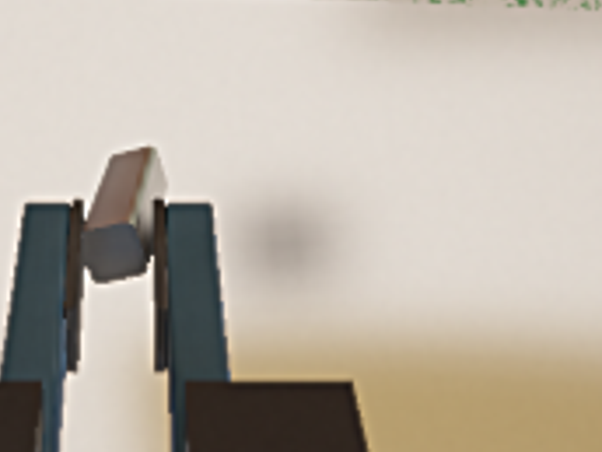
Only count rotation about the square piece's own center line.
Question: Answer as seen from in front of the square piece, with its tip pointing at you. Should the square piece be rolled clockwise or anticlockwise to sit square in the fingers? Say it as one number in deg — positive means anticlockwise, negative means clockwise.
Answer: 18
